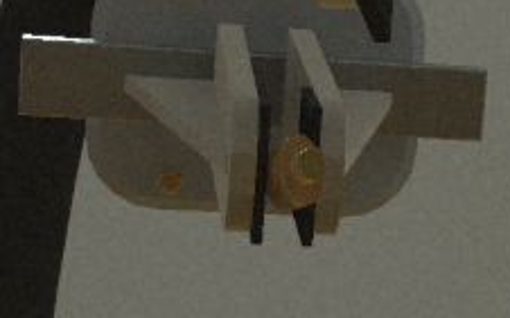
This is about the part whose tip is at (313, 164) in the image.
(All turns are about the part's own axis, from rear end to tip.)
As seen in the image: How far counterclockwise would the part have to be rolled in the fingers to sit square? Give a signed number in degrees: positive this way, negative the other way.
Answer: -13
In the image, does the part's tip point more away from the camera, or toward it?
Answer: Toward
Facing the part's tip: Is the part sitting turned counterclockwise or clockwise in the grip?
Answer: Counterclockwise
